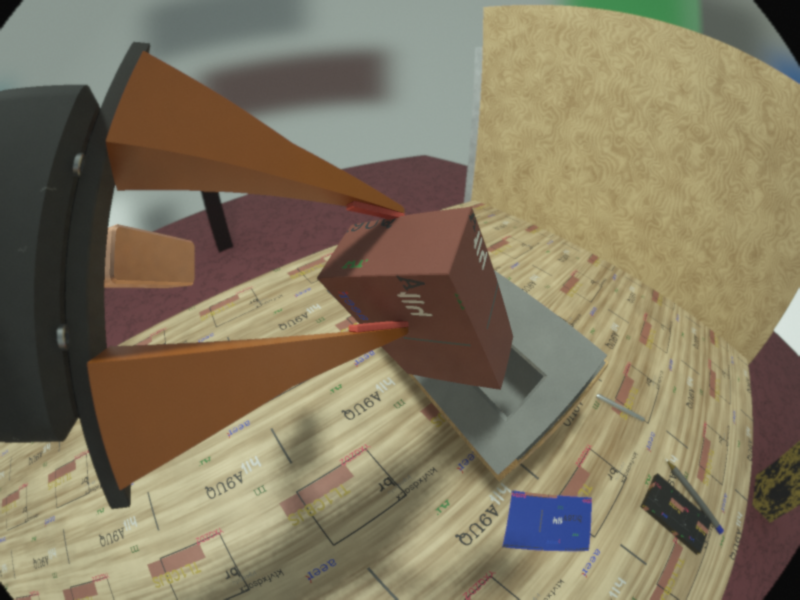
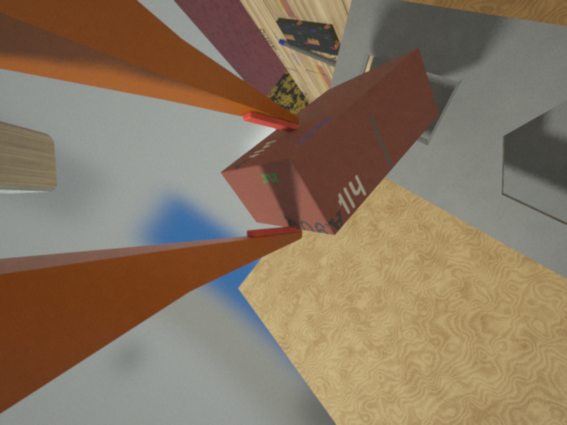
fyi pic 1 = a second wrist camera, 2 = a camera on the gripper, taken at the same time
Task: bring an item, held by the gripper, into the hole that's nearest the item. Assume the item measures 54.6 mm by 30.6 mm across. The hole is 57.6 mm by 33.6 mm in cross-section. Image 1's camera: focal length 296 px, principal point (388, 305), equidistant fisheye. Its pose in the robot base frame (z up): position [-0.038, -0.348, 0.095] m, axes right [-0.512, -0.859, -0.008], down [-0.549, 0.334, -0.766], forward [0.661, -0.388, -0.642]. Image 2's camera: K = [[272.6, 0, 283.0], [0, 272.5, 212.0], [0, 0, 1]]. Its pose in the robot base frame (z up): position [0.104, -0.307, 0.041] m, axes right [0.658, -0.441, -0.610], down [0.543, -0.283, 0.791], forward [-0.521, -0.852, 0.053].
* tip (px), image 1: (459, 356)
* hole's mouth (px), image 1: (493, 367)
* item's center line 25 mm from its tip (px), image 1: (445, 332)
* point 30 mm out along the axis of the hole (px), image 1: (474, 362)
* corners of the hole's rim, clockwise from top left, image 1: (479, 320), (543, 376), (506, 417), (449, 358)
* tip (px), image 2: (377, 100)
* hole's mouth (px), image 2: (396, 96)
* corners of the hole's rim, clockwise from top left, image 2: (367, 55), (457, 81), (426, 141), (351, 108)
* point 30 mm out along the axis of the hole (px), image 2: (369, 100)
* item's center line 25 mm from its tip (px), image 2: (350, 124)
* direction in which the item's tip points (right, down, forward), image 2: [0.66, -0.64, 0.41]
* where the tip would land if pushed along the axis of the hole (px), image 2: (408, 96)
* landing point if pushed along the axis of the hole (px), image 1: (483, 363)
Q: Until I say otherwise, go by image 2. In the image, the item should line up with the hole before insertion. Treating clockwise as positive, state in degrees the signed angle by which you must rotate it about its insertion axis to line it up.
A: +35°
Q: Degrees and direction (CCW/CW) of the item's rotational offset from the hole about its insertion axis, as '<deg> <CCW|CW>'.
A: 35 CCW
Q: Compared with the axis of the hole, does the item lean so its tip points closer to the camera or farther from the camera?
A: closer
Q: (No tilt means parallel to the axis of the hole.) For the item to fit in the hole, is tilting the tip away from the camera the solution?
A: Yes
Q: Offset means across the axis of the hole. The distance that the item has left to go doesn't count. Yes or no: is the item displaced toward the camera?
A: Yes
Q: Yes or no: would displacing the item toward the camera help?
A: No
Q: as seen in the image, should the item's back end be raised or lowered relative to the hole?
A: it should be raised.
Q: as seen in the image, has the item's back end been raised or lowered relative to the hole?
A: it's been lowered.
